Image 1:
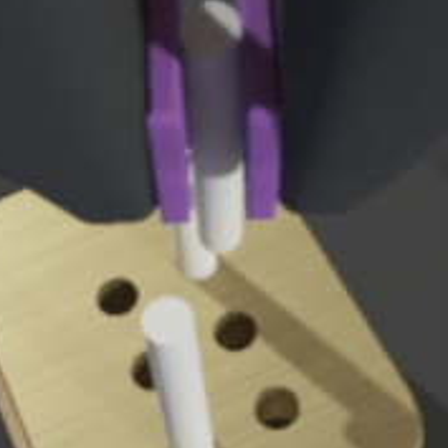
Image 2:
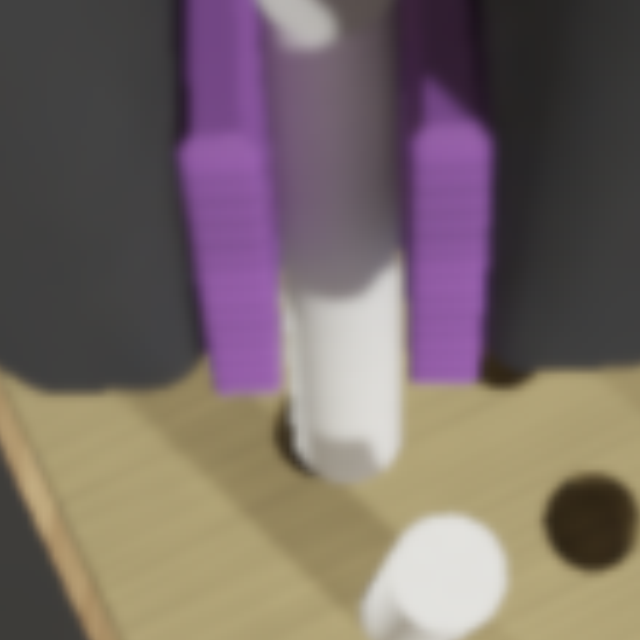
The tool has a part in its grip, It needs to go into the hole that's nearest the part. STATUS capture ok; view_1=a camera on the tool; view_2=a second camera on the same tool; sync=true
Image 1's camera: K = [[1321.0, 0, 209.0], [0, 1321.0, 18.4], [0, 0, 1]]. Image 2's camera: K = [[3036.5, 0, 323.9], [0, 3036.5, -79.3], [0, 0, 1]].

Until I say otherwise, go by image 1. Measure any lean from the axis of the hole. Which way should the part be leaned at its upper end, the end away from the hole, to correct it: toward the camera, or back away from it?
Back away from it

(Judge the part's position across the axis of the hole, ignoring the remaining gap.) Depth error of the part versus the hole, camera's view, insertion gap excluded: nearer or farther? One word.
farther
